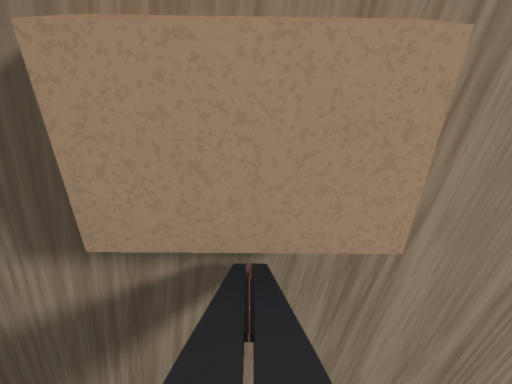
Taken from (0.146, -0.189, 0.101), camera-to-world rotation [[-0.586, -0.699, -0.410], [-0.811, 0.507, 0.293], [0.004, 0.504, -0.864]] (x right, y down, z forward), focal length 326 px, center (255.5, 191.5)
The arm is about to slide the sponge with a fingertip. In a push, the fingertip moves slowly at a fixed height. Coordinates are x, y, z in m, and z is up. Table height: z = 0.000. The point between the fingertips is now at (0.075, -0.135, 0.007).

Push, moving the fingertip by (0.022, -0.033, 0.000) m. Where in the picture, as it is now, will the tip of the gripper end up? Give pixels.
(291, 184)

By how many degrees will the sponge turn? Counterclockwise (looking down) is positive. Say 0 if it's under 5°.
8
